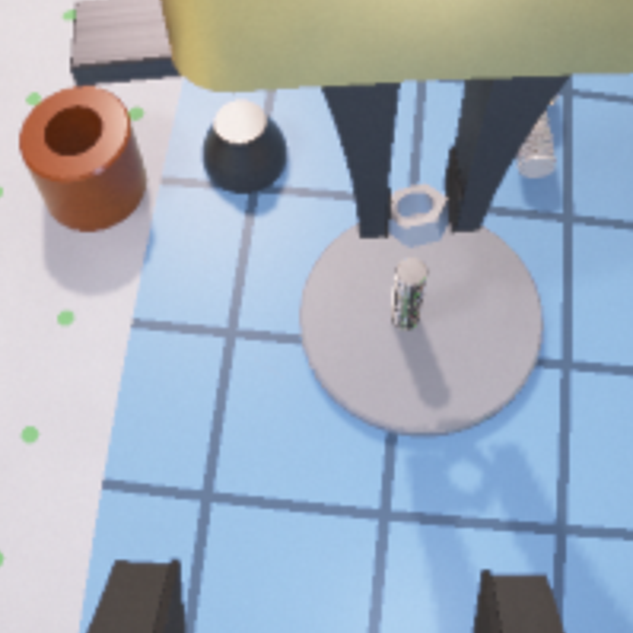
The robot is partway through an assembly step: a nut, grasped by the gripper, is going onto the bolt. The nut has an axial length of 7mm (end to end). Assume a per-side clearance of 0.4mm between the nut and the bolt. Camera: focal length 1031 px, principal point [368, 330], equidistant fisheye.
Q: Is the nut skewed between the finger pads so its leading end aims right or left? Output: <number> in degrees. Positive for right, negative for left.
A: 10.9

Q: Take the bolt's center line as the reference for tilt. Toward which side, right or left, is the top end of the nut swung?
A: left

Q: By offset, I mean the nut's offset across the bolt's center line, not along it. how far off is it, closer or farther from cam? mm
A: farther, 1.8 mm

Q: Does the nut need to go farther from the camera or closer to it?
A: Closer to the camera, by 1.8 mm.

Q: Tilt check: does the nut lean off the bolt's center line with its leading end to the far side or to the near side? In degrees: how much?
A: Hard to tell from this view: somewhere between 34.0° to the near side and 3.0° to the near side. A closer look or another angle would help.

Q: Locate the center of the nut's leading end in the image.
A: [419, 226]

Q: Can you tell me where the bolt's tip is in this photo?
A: [411, 270]

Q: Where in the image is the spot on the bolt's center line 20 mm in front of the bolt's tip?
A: [417, 232]

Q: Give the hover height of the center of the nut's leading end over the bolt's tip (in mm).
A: 19.8

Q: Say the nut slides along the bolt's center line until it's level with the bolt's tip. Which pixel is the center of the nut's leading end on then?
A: [414, 264]
